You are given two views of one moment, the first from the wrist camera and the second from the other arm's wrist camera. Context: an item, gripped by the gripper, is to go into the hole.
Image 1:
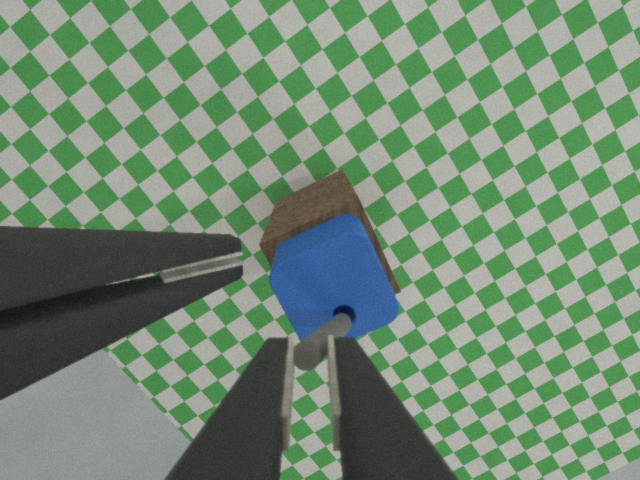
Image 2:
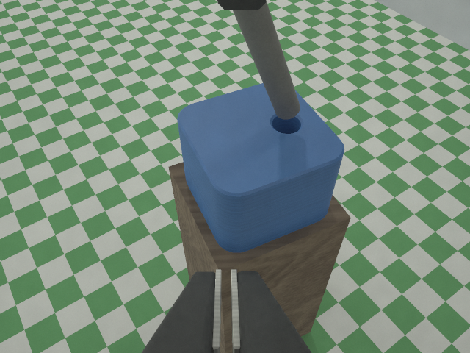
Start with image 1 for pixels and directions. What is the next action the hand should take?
Swing the item's tail end 10 degrees right and 20 degrees farther from the camera, pivoting on its tip. Move the item 1.3 mm right and 0.6 mm farther from the camera. Then guide it straight in.
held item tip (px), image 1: (341, 323)
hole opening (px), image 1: (343, 316)
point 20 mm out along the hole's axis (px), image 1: (347, 340)
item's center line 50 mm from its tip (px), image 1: (313, 348)
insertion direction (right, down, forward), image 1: [-0.02, -0.28, 0.96]
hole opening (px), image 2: (286, 122)
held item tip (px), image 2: (287, 108)
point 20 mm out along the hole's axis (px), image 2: (292, 71)
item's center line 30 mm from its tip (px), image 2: (263, 43)
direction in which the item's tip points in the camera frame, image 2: [0.32, 0.43, 0.85]
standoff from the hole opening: 6.9 mm
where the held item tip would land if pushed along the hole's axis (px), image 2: (285, 125)
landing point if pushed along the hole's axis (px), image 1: (340, 315)
